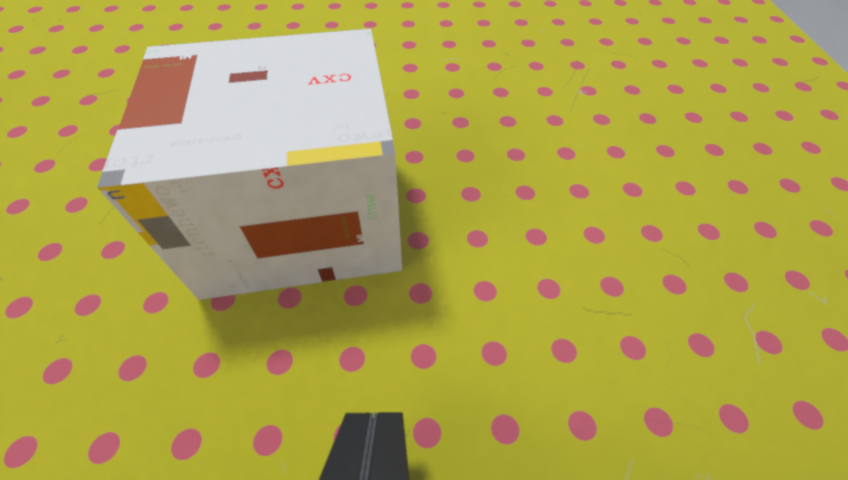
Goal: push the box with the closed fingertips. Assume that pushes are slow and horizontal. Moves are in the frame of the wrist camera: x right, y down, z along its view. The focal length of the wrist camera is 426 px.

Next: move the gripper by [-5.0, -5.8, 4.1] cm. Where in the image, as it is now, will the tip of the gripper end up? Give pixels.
[238, 218]

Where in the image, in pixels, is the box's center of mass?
[283, 166]

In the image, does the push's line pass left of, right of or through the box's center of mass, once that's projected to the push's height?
Left of it

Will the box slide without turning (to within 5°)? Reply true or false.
false

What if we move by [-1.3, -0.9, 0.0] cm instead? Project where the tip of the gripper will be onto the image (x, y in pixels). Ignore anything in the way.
[321, 417]

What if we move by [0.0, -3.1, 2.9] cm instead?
[386, 305]
